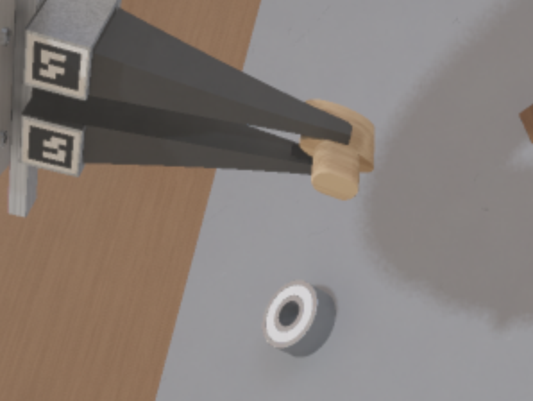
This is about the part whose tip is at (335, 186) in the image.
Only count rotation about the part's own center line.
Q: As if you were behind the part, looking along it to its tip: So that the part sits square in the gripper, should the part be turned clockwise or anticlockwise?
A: clockwise

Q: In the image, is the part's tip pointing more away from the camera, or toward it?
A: toward

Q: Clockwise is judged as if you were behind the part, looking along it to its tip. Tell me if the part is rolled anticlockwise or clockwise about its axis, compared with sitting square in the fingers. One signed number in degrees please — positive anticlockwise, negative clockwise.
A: 8.8
